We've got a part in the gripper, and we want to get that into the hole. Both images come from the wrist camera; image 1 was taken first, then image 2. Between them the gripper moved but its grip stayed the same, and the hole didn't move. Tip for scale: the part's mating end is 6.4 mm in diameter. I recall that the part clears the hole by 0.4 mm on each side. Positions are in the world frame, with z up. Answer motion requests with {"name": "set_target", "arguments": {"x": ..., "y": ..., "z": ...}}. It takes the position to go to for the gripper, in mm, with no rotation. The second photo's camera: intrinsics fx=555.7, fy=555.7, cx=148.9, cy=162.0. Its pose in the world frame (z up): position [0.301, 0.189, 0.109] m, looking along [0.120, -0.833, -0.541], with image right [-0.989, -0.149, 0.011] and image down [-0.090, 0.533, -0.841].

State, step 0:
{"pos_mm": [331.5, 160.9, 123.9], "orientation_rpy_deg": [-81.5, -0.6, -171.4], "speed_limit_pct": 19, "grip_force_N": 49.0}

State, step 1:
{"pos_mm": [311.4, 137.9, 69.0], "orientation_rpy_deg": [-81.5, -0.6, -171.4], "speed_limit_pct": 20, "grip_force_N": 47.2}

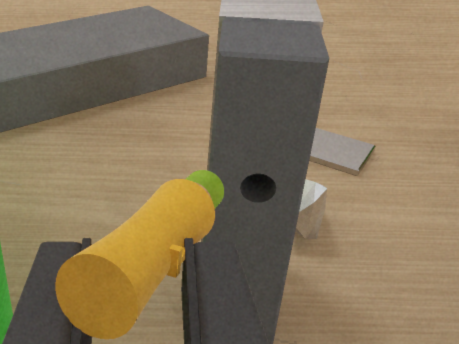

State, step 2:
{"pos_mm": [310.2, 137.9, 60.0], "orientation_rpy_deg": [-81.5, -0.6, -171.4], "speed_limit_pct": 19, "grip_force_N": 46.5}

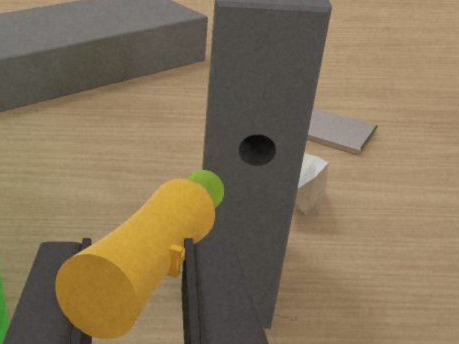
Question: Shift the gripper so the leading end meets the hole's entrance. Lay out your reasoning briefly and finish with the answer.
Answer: Now at [310.2, 137.9, 60.0]
Move by [-9.2, -24.0, -6.4]
x: 310.2 - 9.2 = 301.0
y: 137.9 - 24.0 = 113.9
z: 60.0 - 6.4 = 53.6
So: {"name": "set_target", "arguments": {"x": 301.0, "y": 113.9, "z": 53.6}}
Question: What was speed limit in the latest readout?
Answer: 19%
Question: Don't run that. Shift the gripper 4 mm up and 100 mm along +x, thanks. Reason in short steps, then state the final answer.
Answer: Now at [310.2, 137.9, 60.0]
Move by [100.0, 0.0, 4.0]
x: 310.2 + 100.0 = 410.2
y: 137.9 + 0.0 = 137.9
z: 60.0 + 4.0 = 64.0
So: {"name": "set_target", "arguments": {"x": 410.2, "y": 137.9, "z": 64.0}}
